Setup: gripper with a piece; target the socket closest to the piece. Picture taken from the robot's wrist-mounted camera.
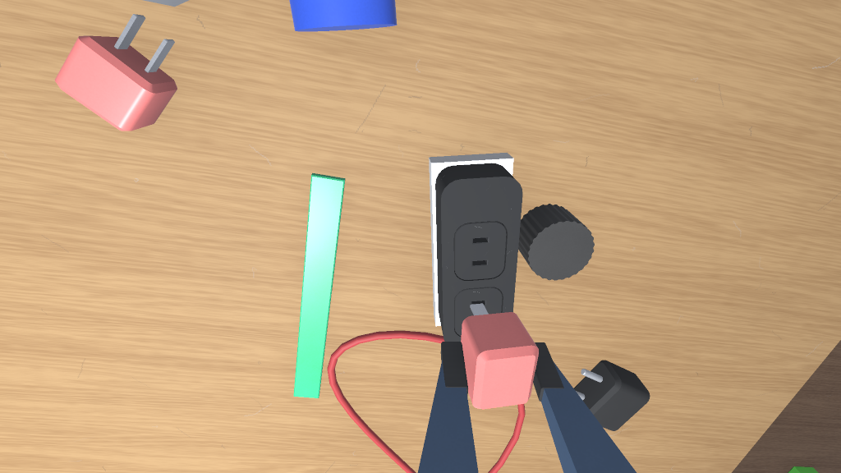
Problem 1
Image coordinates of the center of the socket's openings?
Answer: (478, 313)
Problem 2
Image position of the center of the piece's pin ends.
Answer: (475, 315)
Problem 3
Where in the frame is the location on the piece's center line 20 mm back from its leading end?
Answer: (488, 343)
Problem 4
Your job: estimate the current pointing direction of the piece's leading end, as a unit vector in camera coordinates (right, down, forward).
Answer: [-0.17, -0.43, 0.89]
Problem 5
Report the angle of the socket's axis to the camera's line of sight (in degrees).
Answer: 39 deg
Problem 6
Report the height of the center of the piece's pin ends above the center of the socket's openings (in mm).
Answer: 15.8 mm
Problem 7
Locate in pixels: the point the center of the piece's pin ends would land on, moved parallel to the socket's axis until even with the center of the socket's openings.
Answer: (469, 296)
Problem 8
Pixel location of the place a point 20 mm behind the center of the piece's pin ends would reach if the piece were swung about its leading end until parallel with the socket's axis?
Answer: (484, 344)
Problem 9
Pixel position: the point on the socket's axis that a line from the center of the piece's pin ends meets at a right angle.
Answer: (485, 332)
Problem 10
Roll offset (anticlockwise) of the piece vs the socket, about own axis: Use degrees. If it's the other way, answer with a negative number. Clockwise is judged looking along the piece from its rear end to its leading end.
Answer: -3
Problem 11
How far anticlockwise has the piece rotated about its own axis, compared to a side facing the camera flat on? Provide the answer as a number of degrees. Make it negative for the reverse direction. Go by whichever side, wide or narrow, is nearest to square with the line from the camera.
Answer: -25
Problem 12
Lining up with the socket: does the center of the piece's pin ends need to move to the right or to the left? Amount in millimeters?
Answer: right, 1.9 mm
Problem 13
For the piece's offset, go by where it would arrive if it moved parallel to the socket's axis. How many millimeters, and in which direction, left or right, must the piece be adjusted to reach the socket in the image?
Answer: 1.9 mm, right
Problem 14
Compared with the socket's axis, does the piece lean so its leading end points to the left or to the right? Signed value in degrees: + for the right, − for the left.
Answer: -5
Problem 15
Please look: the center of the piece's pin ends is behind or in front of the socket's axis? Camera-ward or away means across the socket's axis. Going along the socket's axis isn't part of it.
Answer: in front
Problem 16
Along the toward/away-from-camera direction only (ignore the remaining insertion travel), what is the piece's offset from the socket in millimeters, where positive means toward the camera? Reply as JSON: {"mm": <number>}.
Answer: {"mm": 12.1}
